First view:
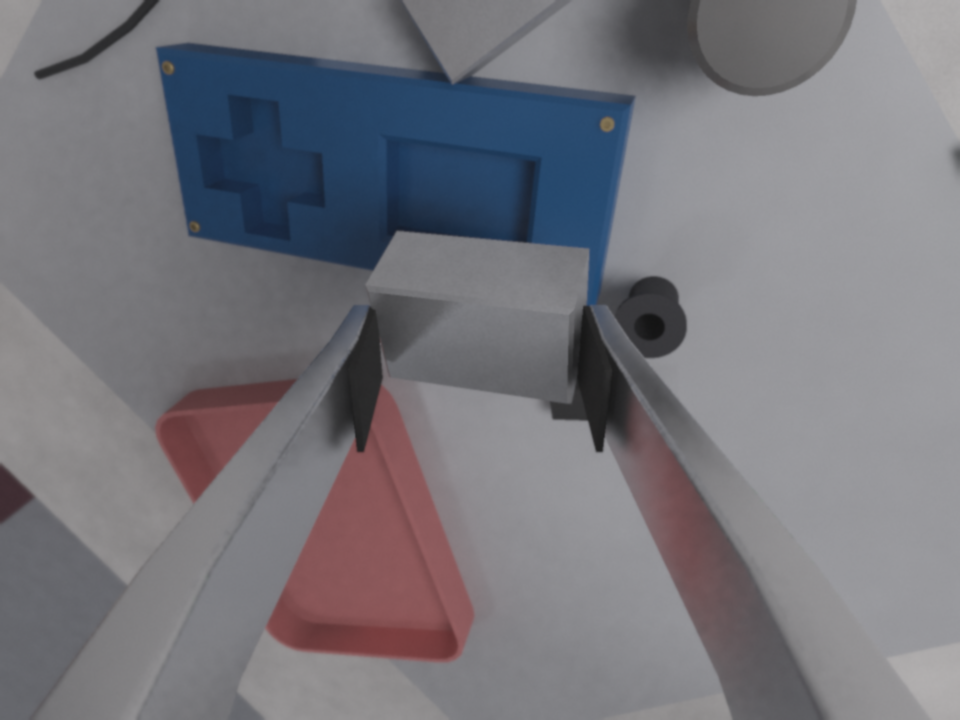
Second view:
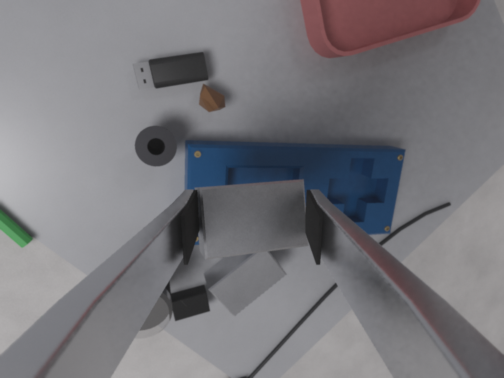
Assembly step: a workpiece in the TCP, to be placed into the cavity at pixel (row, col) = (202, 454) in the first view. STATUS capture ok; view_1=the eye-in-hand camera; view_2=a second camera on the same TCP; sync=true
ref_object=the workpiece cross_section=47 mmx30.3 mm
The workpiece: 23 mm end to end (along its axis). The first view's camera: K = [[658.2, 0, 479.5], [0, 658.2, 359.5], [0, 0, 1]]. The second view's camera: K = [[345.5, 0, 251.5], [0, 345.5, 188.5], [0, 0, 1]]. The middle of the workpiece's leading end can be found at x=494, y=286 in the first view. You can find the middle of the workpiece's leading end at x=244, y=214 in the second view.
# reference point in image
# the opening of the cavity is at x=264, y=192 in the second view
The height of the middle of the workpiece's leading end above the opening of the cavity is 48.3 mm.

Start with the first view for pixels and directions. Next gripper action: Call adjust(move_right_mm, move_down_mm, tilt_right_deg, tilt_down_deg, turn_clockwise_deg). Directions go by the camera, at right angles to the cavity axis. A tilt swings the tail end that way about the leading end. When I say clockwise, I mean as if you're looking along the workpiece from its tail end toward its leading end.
adjust(-26.2, -5.4, -1, -16, 4)

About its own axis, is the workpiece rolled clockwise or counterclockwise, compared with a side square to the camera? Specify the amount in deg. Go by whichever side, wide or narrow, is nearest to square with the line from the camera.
19 deg counterclockwise

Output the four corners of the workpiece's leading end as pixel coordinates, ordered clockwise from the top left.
x=402, y=232, x=585, y=249, x=581, y=337, x=419, y=317

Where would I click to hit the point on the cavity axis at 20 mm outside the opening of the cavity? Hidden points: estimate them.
x=433, y=221

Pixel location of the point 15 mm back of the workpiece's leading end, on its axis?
x=479, y=326

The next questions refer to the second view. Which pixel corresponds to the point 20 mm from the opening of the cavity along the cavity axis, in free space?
x=274, y=202

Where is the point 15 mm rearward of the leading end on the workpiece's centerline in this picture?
x=252, y=216

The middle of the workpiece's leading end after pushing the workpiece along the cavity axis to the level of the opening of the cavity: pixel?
x=224, y=187

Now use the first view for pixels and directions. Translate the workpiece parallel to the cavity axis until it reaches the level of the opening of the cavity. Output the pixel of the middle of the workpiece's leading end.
x=534, y=226

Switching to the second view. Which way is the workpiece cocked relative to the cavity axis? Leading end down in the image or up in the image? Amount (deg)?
16 deg down

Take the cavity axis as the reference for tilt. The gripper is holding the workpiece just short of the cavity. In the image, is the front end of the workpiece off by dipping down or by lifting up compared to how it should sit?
down
